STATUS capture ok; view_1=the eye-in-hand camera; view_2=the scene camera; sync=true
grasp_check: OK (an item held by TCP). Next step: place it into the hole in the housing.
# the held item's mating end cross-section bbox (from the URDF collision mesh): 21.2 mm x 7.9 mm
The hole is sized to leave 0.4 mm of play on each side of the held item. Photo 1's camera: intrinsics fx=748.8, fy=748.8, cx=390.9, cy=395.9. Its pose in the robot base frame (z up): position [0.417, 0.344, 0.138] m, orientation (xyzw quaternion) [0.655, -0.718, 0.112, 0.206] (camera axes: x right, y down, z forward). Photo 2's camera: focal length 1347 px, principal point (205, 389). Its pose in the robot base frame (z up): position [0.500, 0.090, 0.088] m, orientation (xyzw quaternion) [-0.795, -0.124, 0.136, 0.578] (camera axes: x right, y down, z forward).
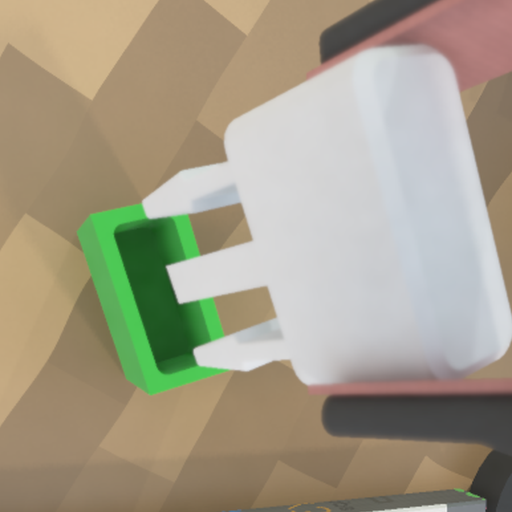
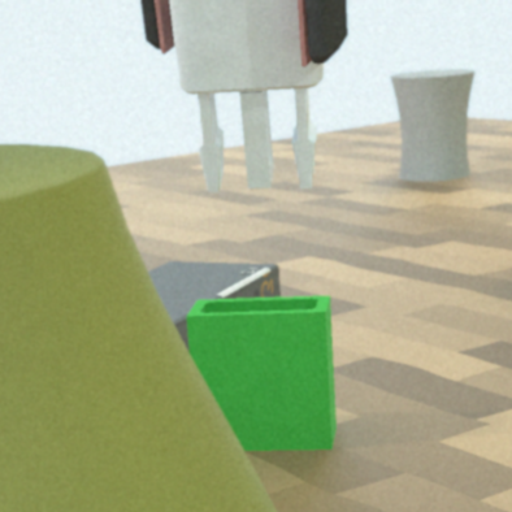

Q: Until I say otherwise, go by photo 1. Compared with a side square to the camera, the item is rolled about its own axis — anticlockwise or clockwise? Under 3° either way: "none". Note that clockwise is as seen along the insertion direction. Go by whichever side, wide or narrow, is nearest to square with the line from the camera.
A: none
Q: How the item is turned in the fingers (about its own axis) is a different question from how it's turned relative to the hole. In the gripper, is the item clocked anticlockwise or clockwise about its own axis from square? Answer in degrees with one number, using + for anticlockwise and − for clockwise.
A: 21
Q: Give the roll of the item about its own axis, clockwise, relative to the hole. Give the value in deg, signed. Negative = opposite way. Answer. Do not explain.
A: -1
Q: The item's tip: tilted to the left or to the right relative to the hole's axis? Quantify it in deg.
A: 17° left
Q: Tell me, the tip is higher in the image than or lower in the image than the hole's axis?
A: higher
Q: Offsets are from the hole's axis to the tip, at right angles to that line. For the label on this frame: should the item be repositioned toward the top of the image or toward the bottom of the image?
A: Bottom
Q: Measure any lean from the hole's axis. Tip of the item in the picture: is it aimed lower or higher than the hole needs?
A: lower
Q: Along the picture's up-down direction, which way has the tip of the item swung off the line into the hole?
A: Downward
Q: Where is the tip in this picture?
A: (200, 276)
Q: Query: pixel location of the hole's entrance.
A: (166, 295)
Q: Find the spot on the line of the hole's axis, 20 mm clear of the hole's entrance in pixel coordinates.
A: (195, 293)
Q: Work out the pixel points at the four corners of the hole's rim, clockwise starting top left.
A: (110, 226), (172, 212), (217, 359), (160, 377)
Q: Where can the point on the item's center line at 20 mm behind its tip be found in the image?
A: (304, 250)
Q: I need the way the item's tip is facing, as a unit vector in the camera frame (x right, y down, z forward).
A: [-0.68, 0.01, 0.73]
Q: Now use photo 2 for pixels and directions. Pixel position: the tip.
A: (261, 180)
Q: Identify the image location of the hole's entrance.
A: (259, 305)
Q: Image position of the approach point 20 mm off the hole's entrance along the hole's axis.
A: (252, 201)
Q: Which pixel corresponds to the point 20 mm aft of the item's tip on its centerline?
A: (252, 77)
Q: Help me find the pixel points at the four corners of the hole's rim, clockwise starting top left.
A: (206, 302), (318, 298), (315, 309), (199, 313)
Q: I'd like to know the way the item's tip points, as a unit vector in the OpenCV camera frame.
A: [0.10, 0.82, 0.57]
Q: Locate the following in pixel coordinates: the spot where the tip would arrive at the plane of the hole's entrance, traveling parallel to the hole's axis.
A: (268, 305)
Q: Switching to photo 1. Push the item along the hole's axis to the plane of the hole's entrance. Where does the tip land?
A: (164, 282)
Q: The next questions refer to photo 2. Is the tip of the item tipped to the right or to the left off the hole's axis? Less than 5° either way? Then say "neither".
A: neither
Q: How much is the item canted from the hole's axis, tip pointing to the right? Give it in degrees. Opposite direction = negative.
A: 1
